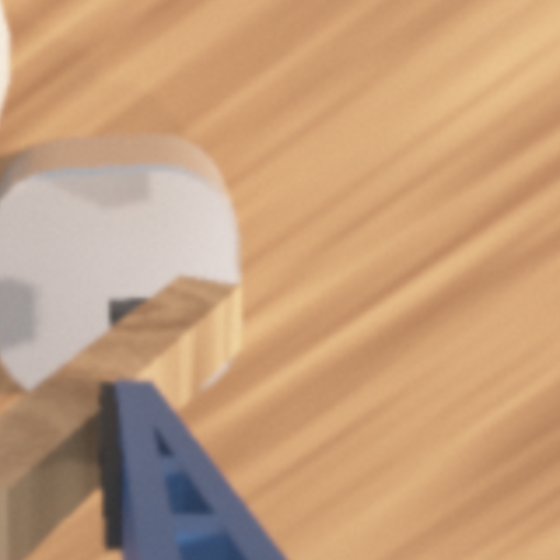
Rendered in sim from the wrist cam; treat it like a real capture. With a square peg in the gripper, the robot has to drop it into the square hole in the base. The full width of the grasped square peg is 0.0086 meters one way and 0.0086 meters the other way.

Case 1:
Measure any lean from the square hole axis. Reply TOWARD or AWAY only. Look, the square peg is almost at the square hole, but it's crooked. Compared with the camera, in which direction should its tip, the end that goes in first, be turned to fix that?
TOWARD

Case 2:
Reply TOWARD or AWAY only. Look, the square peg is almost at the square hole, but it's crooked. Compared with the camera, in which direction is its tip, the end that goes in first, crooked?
AWAY

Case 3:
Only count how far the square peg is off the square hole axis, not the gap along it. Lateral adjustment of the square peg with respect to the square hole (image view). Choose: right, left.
Left

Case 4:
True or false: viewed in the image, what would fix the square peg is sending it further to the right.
False

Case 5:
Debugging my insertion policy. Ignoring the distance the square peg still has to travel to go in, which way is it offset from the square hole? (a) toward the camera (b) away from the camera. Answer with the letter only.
a

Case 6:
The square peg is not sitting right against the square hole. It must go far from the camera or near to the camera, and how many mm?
Far from the camera, by 10.7 mm.

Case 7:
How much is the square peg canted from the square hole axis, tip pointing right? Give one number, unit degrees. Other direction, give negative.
25
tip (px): [210, 310]
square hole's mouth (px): [139, 326]
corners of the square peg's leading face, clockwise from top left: [180, 274], [242, 283], [241, 347], [179, 336]
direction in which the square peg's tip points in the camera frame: [0.45, -0.16, 0.88]
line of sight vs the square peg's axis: 28 degrees
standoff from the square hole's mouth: 25.8 mm
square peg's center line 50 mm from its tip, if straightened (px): [254, 493]
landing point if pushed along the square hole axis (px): [196, 249]
